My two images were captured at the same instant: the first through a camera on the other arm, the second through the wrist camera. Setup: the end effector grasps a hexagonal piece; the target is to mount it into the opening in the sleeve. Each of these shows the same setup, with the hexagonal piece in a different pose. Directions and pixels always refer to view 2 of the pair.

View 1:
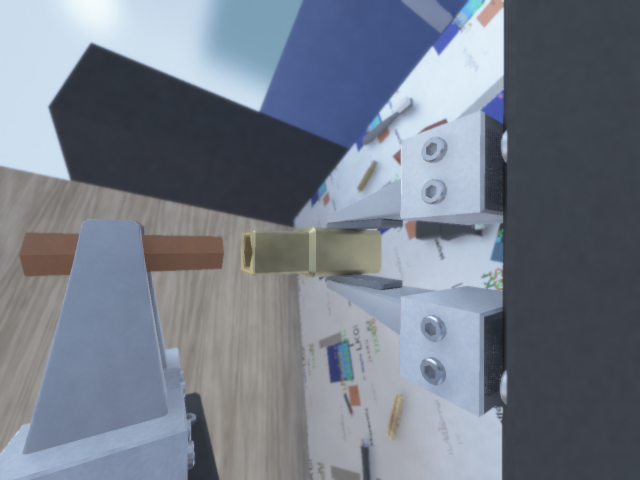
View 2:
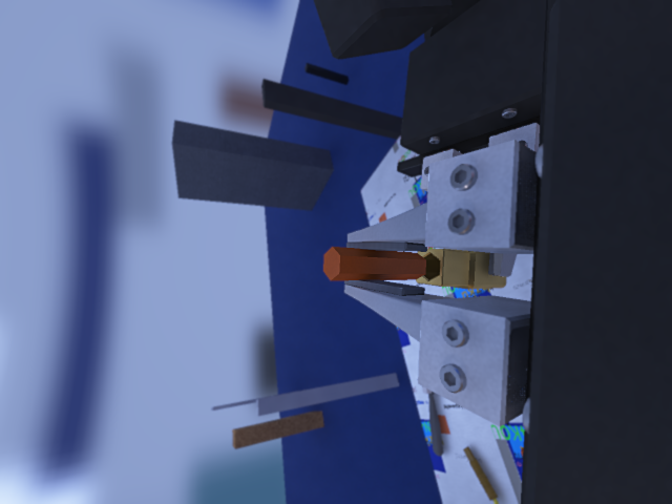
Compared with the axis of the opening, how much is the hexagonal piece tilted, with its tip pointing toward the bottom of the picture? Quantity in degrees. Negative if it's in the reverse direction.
0
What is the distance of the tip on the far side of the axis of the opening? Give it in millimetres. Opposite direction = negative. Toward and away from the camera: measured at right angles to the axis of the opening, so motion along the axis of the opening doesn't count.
0
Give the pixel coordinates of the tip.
(416, 266)
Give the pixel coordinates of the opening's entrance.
(428, 266)
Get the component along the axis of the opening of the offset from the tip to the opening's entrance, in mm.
7

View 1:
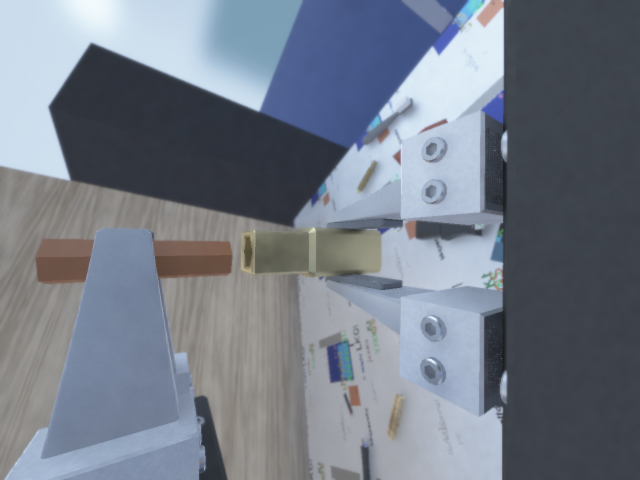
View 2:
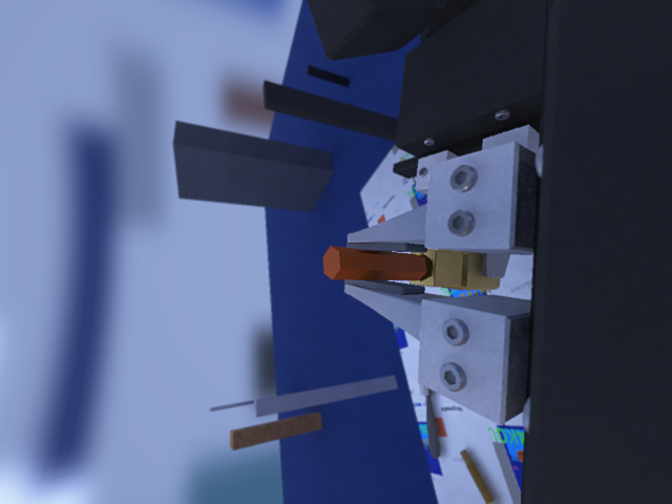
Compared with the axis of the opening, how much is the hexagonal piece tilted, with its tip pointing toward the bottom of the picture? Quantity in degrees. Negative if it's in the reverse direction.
0
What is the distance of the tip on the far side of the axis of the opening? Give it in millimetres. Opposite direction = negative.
-2
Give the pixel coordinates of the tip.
(416, 267)
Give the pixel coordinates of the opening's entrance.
(421, 267)
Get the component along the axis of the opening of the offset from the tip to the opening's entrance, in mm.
5

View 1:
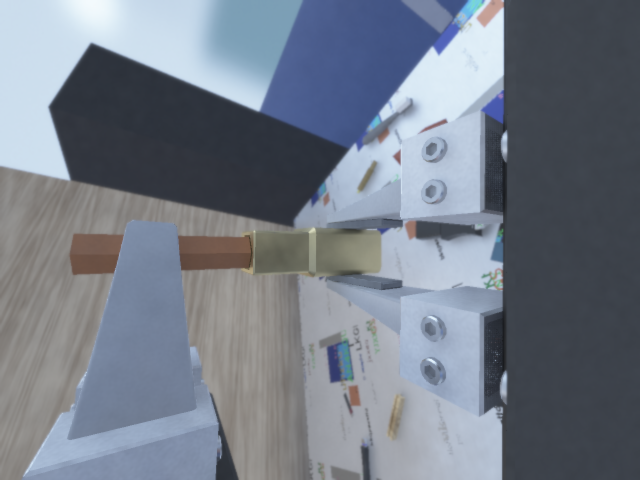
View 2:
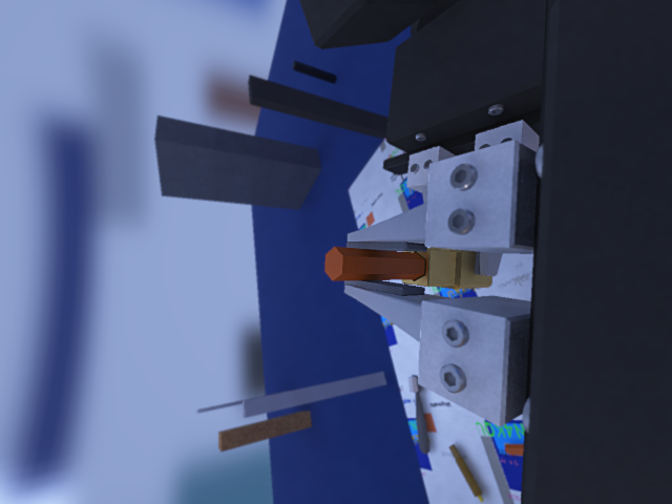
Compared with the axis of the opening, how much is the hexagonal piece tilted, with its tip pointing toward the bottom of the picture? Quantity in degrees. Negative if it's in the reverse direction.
0
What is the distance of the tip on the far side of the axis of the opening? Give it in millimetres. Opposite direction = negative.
0
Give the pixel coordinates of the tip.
(414, 266)
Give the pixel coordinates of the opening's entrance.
(414, 266)
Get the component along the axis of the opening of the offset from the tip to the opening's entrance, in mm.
0

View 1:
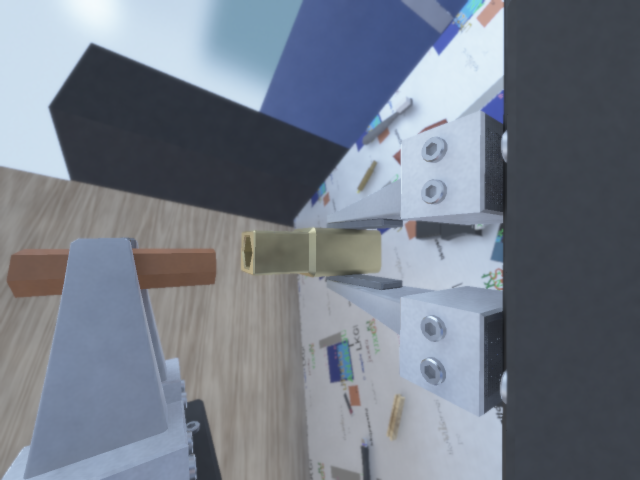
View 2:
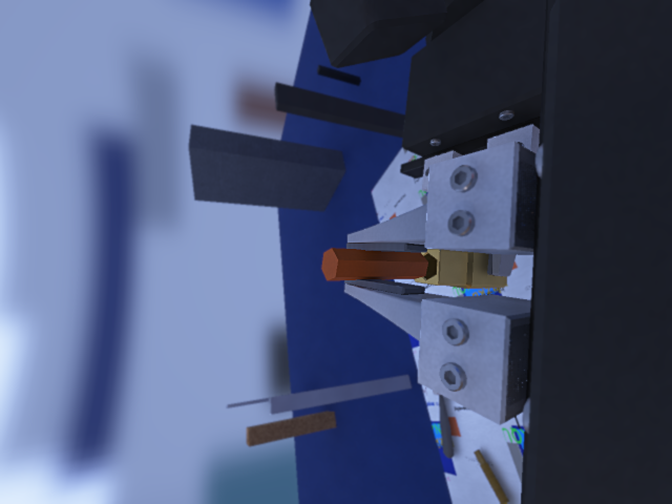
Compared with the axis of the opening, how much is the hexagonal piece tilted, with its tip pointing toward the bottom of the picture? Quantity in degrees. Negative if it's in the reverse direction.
-1
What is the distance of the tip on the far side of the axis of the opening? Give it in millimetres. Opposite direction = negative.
-4
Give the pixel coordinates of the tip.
(417, 265)
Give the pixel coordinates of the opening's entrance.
(426, 266)
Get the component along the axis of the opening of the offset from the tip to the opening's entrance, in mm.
9

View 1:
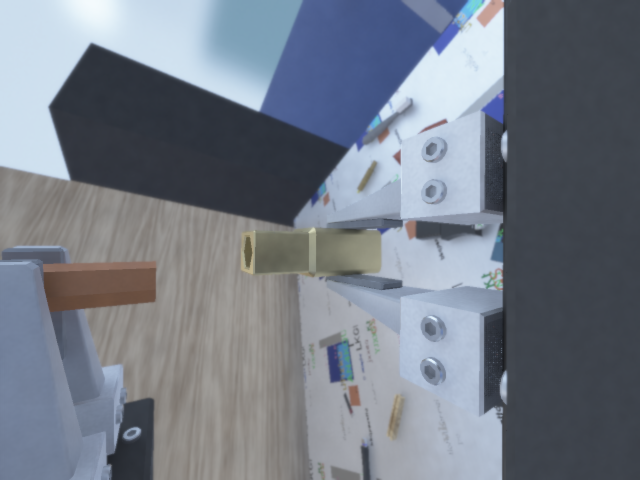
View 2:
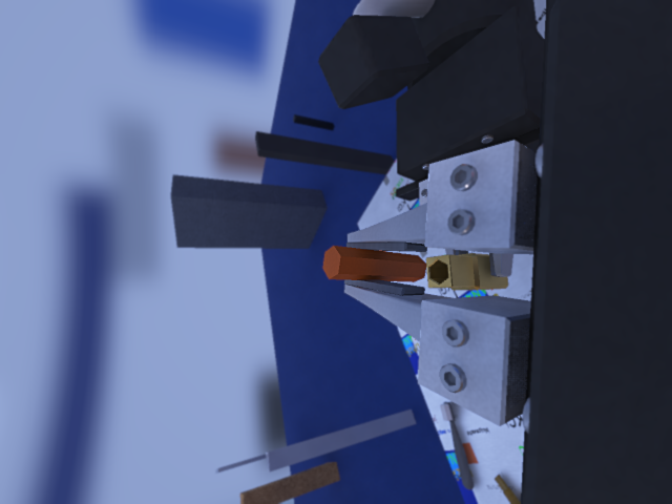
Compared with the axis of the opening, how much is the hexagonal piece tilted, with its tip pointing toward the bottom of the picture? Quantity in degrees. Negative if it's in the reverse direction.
+2
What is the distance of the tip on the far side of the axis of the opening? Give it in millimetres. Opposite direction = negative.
-7
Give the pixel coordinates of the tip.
(416, 268)
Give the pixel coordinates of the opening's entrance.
(438, 271)
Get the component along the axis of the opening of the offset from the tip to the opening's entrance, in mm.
23
